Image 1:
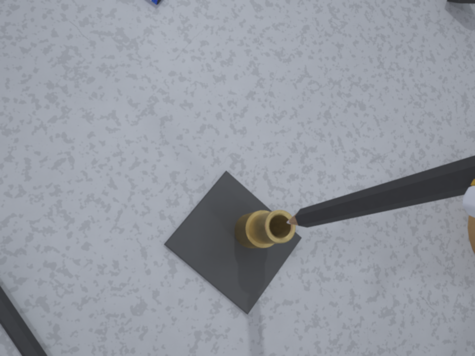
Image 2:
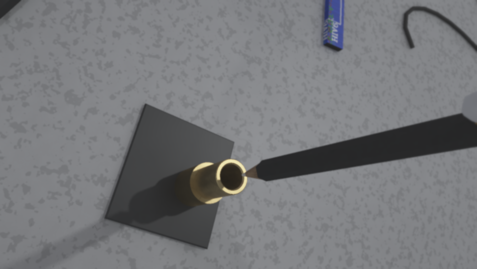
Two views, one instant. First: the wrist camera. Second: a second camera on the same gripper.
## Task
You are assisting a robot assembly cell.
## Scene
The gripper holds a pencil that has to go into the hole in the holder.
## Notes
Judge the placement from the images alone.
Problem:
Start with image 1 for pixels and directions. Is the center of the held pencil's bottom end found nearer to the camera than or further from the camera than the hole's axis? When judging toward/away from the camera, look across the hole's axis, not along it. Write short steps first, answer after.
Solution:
Image 1: leading end at (287, 222), hole at (280, 226)
Image 2: leading end at (242, 175), hole at (232, 176)
Let g be the gap along the axis, d the offset away from image 1's camera, and s the offset downward in image 1
s ≈ -1.3 mm
In image 1 it looks 3.4 mm out along the axis: 0.4 g + 0.92 d + 0.01 s = 3.4
In image 2 it looks 0.6 mm across the axis (down is positive): 0.96 d + 0.27 s = 0.6
Solving: g = 6.3 mm, d = 1.0 mm
Final answer: Further

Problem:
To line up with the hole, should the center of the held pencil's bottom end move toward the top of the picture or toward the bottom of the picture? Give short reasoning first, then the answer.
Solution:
Leading end at (287, 222), hole at (280, 226)
Gap along the axis ≈ 6.3 mm
Pushed straight in, it lands at (282, 223)
Its miss has a component of 2.8 px toward the top of the picture
Scale that way ≈ 2.08 px/mm
Offset = 2.8 / 2.08 = 1.3 mm
Final answer: Down

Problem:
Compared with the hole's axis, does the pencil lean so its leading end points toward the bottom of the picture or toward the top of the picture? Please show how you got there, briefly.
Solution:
Leading end at (287, 222)
50 mm back along its center line: (350, 206)
If it were straight, that would be at (346, 212)
The difference has a component of 5.8 px toward the top of the picture
At about 2.83 px/mm, that's 5.8 / 2.83 = 2.0 mm
Its back end leans asin(2.0 / 50) = 2° that way, so its leading end points toward the bottom of the picture
Final answer: Down

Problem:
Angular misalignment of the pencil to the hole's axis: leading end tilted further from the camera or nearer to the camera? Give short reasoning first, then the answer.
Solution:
Leading end at (287, 222)
50 mm back along its center line: (350, 206)
If it were straight, that would be at (346, 212)
The difference has a component of 5.8 px further from the camera
At about 2.43 px/mm, that's 5.8 / 2.43 = 2.4 mm
Its back end leans asin(2.4 / 50) = 3° that way, so its leading end points nearer to the camera
Final answer: Nearer
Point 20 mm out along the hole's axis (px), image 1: (299, 223)
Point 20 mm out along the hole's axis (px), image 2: (256, 170)
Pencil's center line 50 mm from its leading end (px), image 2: (325, 158)
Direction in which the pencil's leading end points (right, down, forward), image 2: [-0.55, 0.19, 0.81]
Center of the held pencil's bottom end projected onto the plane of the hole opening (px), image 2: (235, 177)

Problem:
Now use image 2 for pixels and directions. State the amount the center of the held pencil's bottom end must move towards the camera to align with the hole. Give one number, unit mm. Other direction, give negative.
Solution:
1.6

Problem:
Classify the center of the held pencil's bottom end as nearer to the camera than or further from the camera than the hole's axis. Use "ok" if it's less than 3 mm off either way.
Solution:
ok
